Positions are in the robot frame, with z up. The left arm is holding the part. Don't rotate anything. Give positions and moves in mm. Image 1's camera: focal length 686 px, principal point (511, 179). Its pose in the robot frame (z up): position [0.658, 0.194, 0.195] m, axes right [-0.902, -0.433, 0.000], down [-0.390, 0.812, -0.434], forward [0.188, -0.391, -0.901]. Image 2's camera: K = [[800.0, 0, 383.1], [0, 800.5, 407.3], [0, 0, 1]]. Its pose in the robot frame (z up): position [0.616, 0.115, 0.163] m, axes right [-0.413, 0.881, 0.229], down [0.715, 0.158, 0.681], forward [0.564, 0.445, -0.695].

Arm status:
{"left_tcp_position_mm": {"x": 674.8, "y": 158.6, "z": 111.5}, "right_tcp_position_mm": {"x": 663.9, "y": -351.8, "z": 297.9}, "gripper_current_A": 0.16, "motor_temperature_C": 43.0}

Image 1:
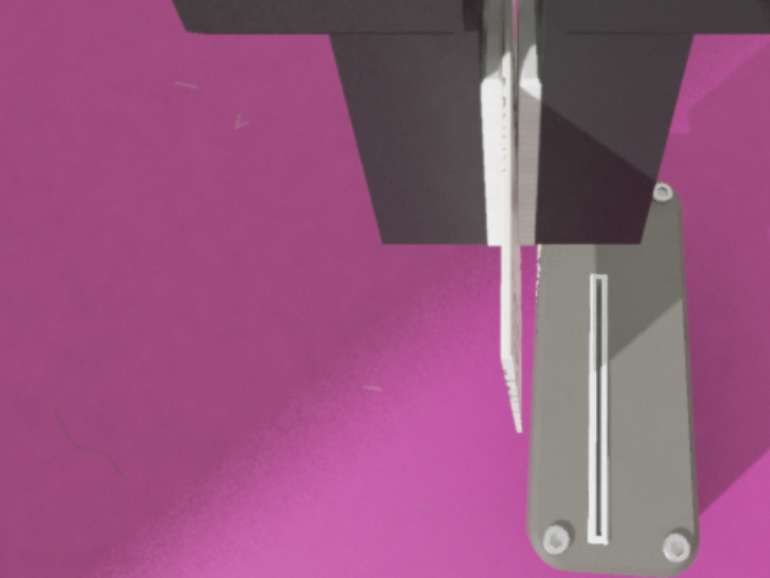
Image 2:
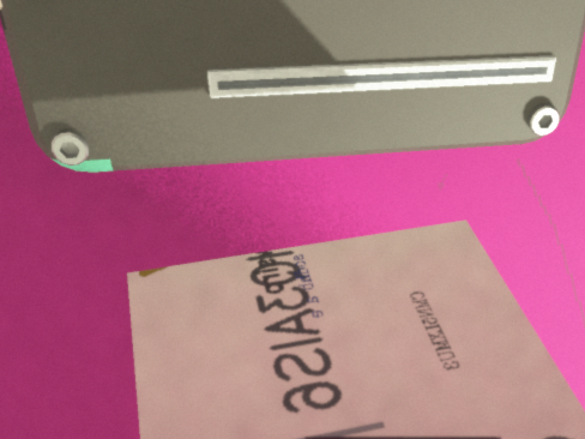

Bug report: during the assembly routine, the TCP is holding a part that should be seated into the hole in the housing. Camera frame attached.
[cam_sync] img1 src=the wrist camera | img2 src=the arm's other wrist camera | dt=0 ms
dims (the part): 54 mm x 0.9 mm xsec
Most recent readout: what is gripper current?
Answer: 0.16 A
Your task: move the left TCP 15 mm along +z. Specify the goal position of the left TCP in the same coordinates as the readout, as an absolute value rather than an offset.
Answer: {"x": 674.8, "y": 158.6, "z": 126.5}
